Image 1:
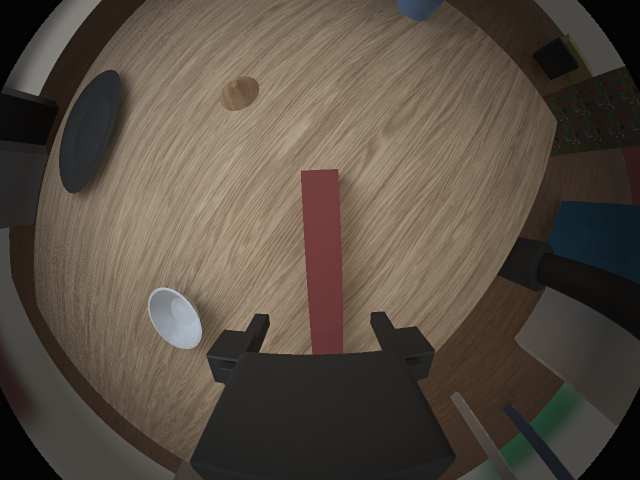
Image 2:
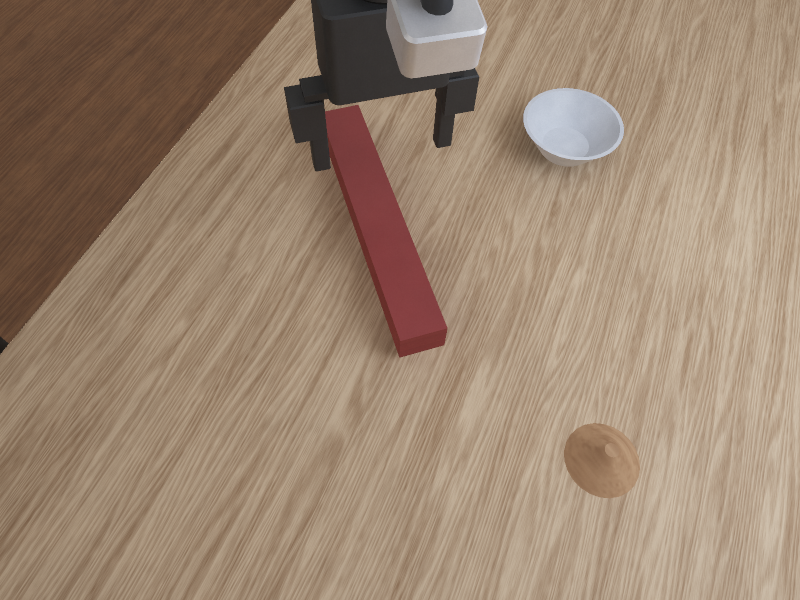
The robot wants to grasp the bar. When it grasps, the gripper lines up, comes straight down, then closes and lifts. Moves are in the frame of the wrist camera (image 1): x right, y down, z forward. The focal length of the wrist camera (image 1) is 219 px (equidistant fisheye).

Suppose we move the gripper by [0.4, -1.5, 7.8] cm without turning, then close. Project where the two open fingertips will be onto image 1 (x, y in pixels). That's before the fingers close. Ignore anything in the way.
[288, 283] and [359, 281]

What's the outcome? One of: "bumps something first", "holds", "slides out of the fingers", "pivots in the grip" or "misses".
holds

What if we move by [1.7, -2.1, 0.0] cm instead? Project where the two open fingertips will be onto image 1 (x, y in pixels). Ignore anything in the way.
[289, 295] and [390, 292]

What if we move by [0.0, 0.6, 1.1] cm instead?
[273, 320] and [366, 318]
